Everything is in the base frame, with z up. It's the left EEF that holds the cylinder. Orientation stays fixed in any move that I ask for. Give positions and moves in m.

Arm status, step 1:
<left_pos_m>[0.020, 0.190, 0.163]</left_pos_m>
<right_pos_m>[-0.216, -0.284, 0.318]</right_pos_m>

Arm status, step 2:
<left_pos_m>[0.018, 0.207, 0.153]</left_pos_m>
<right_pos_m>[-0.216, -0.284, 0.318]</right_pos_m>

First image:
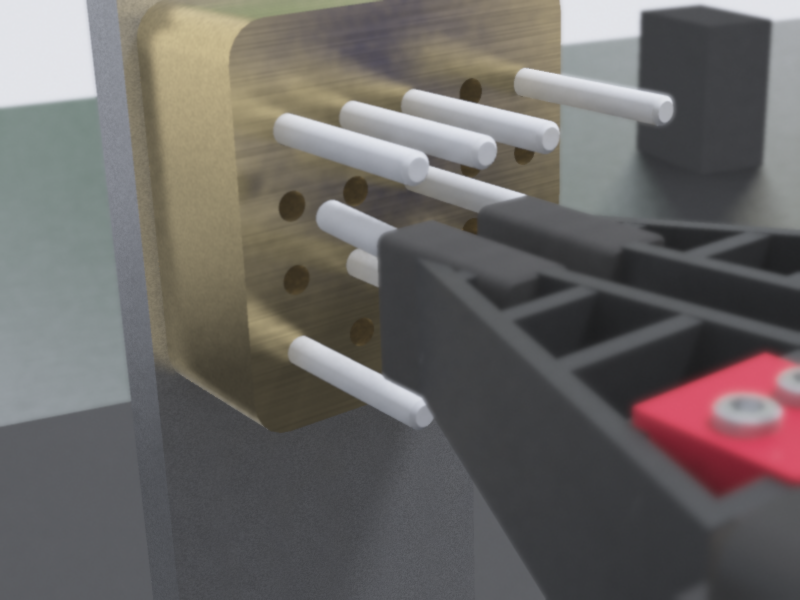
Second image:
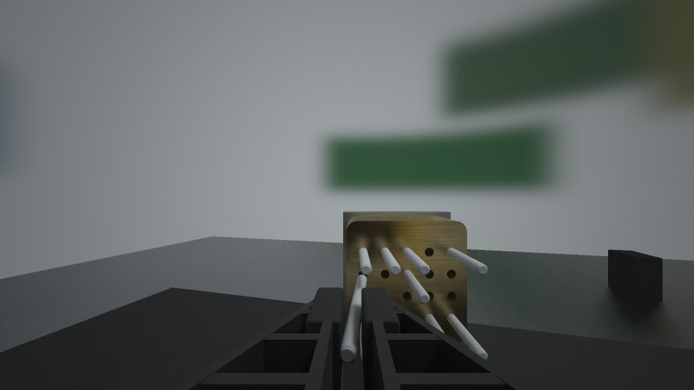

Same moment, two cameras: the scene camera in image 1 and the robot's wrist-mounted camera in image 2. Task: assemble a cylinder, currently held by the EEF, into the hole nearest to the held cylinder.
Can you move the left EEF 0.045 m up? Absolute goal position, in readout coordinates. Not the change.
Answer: [0.018, 0.207, 0.198]
